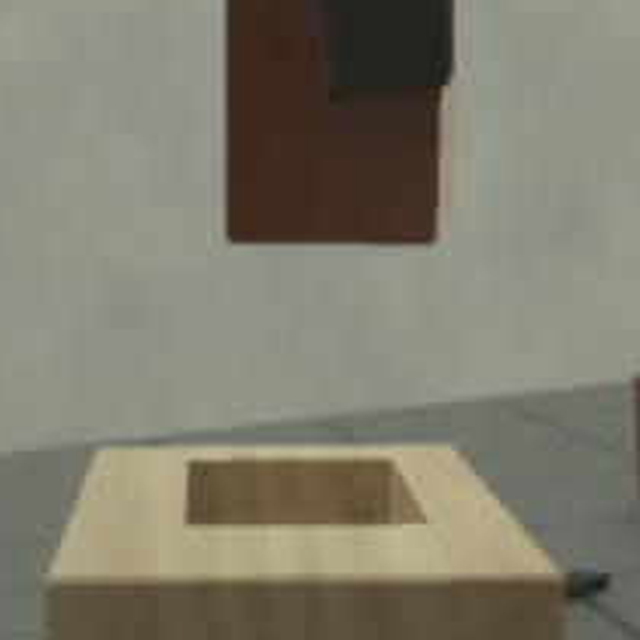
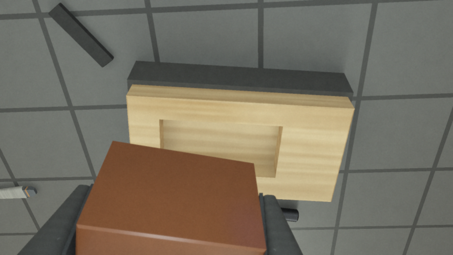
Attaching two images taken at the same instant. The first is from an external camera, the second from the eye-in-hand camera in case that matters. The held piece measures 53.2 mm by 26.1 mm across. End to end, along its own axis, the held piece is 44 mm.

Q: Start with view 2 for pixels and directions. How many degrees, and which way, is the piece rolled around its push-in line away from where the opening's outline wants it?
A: 9° clockwise.
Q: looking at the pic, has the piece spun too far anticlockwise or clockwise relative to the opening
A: clockwise
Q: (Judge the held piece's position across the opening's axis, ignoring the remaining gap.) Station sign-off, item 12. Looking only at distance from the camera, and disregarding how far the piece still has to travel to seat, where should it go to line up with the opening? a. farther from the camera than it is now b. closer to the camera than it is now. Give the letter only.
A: a
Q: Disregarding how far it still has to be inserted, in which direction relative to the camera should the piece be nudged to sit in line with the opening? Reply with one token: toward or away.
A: away
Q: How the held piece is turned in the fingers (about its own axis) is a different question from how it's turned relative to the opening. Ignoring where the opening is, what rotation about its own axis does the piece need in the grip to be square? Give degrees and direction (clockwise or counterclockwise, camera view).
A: 9° counterclockwise
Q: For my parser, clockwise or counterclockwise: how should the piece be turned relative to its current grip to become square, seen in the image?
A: counterclockwise
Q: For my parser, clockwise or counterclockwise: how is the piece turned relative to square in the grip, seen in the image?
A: clockwise
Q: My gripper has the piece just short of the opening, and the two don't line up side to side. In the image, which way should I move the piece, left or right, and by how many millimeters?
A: Right, 15.5 mm
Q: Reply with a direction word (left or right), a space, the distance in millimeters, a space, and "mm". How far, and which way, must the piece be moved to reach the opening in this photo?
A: right 15.5 mm
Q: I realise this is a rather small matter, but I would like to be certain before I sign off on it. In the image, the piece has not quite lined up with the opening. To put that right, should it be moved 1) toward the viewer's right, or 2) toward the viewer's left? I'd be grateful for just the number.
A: 1
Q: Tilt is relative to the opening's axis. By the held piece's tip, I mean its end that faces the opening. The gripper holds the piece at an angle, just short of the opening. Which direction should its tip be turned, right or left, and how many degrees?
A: Right, 2 degrees
